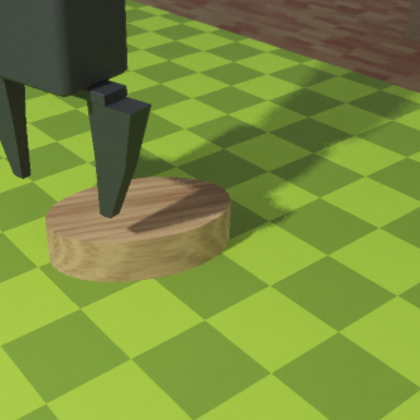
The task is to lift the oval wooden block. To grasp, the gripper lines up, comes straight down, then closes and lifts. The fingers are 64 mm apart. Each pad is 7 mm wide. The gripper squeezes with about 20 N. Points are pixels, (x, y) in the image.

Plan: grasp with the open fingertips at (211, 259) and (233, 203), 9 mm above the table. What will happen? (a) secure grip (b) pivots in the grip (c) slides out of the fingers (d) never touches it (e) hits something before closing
c
